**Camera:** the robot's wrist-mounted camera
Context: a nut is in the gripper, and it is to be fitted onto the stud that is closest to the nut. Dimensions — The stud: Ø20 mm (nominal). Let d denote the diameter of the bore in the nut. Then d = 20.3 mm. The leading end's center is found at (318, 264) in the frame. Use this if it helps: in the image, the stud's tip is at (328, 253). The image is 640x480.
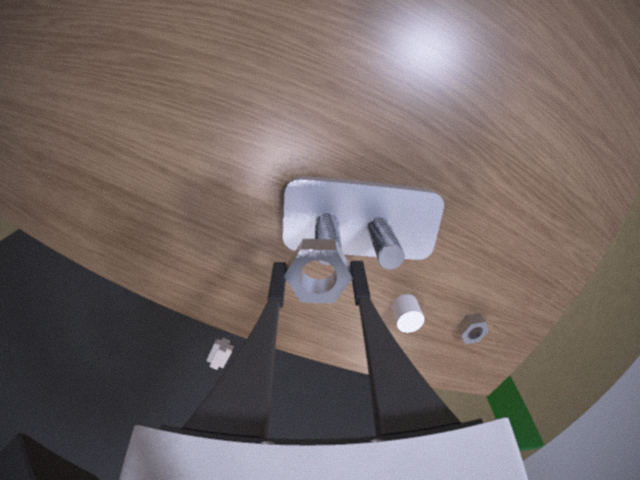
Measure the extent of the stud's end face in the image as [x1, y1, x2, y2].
[314, 241, 341, 264]
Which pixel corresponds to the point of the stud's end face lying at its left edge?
(314, 253)
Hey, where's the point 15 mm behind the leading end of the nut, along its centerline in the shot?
(318, 275)
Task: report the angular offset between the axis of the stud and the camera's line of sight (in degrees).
28°
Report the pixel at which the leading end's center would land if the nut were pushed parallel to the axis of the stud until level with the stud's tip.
(318, 245)
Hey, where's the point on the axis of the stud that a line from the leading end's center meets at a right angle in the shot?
(328, 273)
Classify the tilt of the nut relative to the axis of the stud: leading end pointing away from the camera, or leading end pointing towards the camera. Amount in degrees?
away, 6°
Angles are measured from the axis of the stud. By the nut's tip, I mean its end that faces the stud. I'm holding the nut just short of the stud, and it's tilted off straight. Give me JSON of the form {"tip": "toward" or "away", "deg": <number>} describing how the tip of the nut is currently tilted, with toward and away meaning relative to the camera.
{"tip": "away", "deg": 6}
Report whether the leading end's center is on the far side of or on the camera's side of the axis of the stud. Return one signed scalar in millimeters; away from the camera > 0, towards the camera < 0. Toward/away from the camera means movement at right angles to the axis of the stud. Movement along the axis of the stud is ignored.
-6.3
